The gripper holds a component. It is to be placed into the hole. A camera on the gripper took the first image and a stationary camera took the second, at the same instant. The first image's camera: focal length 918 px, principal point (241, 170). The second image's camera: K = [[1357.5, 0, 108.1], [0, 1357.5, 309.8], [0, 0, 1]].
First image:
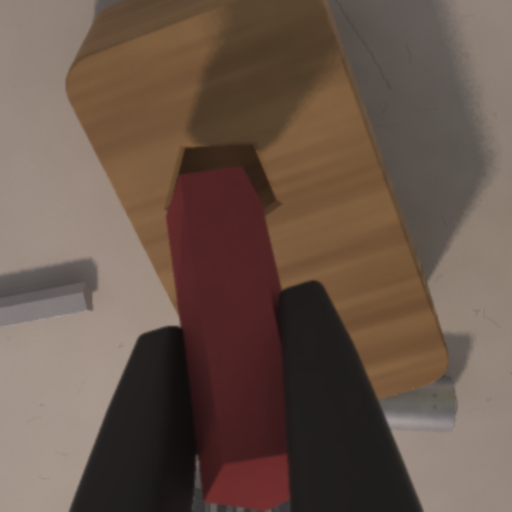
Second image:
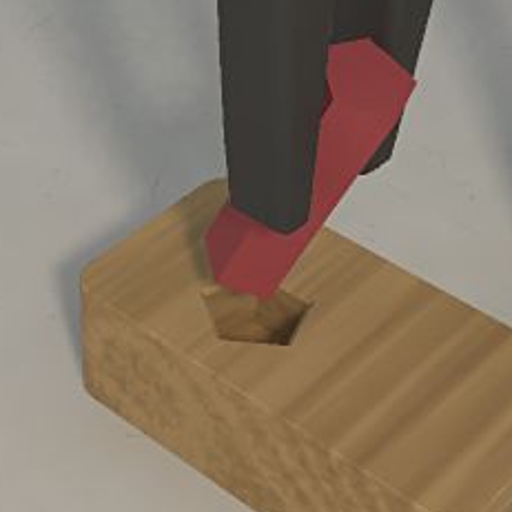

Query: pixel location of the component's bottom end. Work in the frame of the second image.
(245, 261)
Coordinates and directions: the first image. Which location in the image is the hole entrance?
(222, 189)
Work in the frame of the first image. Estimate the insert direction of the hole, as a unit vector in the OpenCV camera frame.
[0.01, -0.45, 0.89]
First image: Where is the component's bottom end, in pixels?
(213, 199)
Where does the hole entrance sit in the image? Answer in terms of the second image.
(256, 308)
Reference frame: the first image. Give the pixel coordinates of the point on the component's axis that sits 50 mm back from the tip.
(258, 446)
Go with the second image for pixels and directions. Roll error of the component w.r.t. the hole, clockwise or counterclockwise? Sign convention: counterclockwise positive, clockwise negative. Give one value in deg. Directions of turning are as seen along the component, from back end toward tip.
0.0
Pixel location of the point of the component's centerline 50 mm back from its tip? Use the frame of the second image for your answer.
(353, 99)
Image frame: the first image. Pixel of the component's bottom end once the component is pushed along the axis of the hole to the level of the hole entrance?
(215, 173)
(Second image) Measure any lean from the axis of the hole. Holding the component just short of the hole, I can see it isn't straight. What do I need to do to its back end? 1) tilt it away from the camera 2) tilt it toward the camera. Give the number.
1
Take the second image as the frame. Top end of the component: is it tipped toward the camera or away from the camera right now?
toward
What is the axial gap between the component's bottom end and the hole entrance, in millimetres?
10 mm
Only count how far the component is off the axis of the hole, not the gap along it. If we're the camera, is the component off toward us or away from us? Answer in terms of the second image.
away from us
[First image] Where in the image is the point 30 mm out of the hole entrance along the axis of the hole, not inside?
(216, 273)
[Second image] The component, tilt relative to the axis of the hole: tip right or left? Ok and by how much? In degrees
left, 18.4°
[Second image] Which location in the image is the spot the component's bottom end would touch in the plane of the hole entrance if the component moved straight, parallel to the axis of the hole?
(242, 299)
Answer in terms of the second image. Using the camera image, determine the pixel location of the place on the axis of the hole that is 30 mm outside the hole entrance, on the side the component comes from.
(267, 192)
